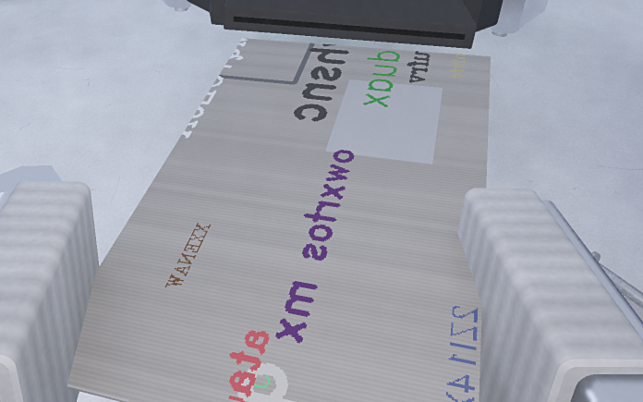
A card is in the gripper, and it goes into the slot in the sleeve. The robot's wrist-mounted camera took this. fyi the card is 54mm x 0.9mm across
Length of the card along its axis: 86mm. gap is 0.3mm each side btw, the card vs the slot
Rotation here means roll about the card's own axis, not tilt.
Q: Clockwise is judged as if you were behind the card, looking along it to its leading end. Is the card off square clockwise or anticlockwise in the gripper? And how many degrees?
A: anticlockwise, 7.1°
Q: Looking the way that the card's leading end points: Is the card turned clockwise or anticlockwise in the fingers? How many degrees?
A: anticlockwise, 7.1°
